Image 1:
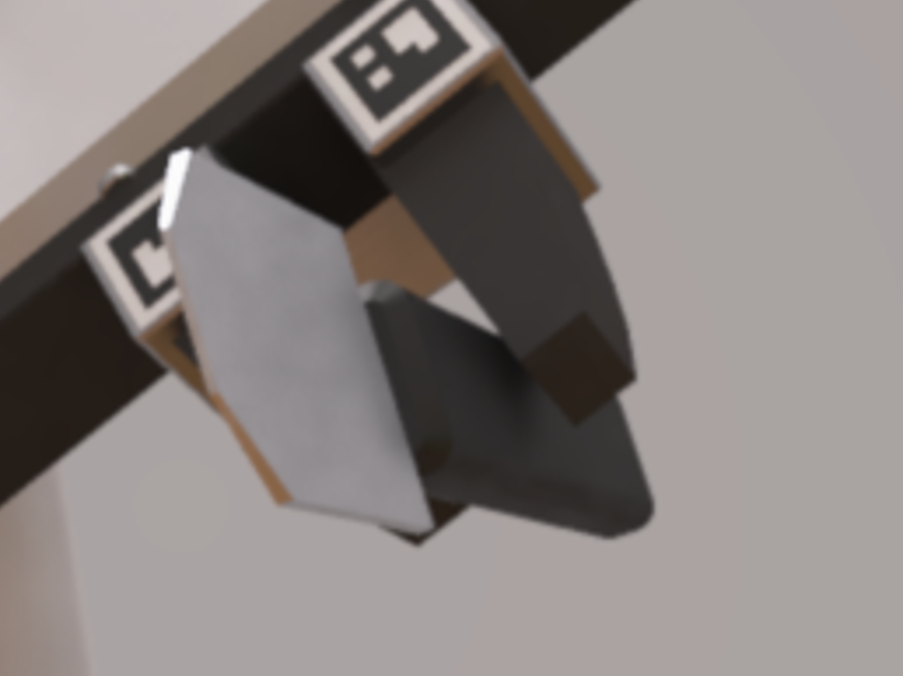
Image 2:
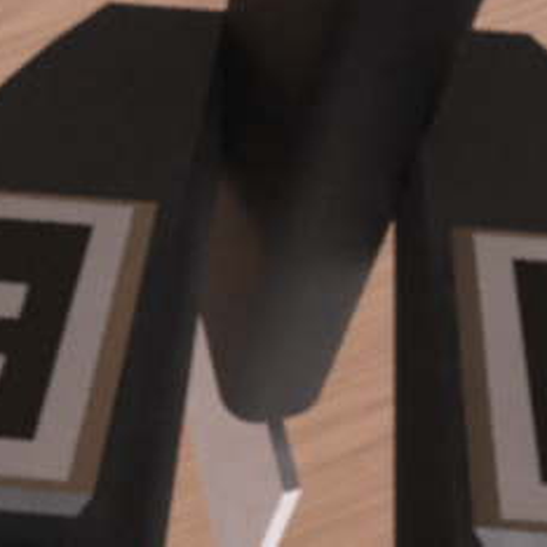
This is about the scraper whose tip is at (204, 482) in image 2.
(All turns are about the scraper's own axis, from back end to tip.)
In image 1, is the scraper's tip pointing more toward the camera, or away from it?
Toward
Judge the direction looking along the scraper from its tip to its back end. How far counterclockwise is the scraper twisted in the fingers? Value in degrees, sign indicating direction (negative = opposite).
-19
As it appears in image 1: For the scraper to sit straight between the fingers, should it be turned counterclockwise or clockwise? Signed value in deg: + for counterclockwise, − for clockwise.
19
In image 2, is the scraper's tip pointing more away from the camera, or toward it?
Away
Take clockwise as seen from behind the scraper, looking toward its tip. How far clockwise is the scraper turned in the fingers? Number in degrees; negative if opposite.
-19
